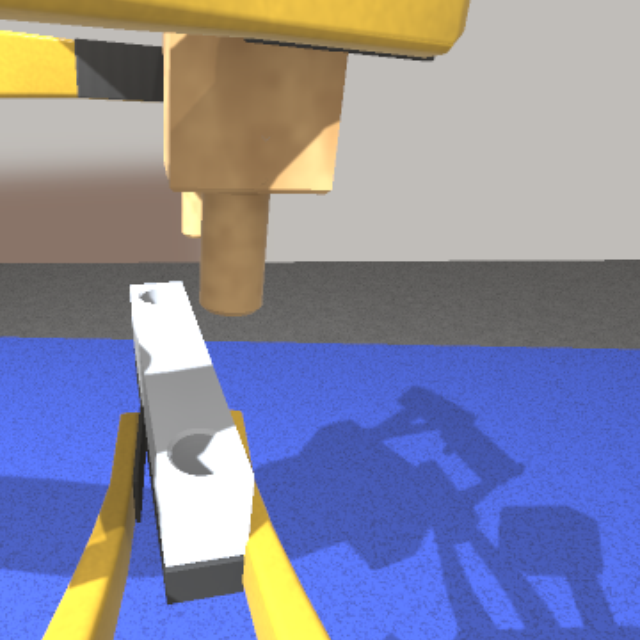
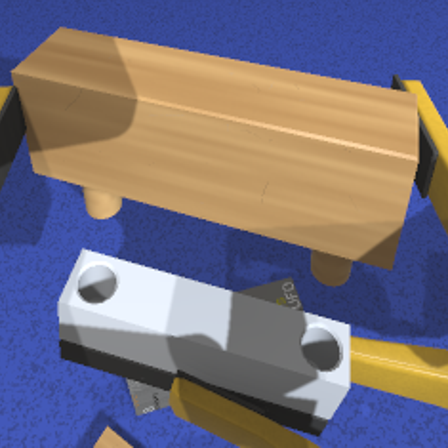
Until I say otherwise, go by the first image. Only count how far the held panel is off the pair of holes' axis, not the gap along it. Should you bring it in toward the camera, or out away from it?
In toward the camera

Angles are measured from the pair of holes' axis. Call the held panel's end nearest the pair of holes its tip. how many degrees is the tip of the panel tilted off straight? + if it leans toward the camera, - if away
+9°

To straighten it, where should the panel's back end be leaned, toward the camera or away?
It should be leaned toward the camera.

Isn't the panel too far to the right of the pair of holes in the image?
Yes
